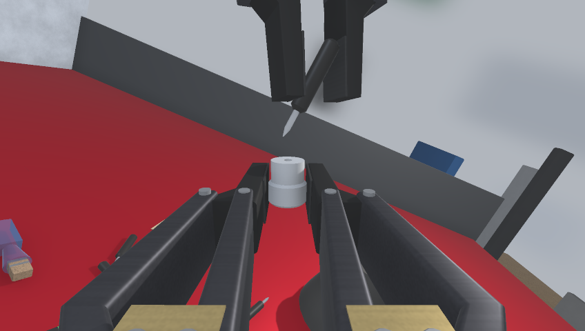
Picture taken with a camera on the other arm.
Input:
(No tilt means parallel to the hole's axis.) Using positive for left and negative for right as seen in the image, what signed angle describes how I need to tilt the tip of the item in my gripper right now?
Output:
-28°

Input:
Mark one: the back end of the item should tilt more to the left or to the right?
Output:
left

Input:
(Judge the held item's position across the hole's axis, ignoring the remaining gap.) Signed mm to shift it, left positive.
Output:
-2.6 mm

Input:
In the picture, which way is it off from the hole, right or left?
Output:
left

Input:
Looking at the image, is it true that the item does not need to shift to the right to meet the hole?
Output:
No

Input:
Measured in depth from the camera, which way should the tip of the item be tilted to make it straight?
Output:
Away from the camera

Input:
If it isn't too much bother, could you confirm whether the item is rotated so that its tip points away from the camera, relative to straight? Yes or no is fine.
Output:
No

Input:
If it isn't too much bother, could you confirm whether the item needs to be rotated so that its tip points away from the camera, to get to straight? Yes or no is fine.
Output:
Yes
